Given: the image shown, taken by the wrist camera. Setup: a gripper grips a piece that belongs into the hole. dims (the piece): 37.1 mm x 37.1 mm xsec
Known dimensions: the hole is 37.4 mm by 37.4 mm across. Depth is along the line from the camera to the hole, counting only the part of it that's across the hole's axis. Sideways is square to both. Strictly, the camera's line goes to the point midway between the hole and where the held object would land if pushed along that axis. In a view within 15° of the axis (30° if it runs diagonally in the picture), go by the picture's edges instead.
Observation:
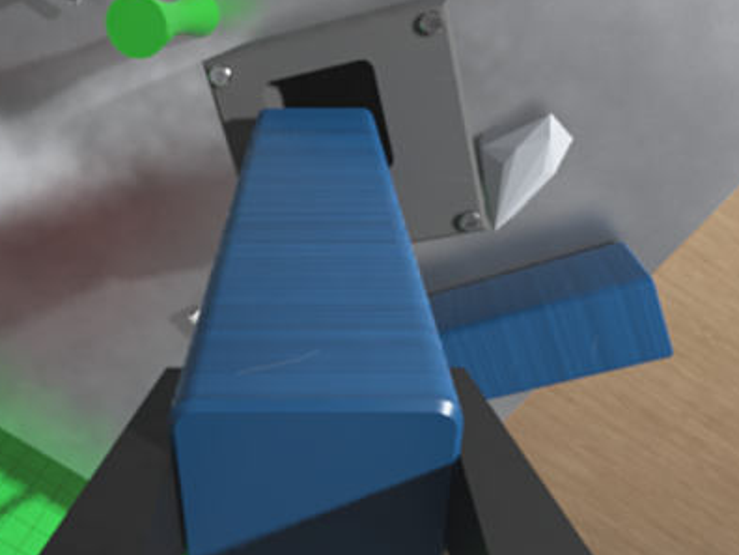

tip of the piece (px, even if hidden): [314, 162]
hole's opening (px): [328, 126]
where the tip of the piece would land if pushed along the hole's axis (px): [316, 158]
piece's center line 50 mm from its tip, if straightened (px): [286, 218]
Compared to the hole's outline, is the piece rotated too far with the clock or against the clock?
with
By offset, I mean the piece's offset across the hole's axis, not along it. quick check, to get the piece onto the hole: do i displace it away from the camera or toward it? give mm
toward the camera, 11.7 mm
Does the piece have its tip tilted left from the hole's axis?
yes
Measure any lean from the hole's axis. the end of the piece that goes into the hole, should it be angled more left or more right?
right
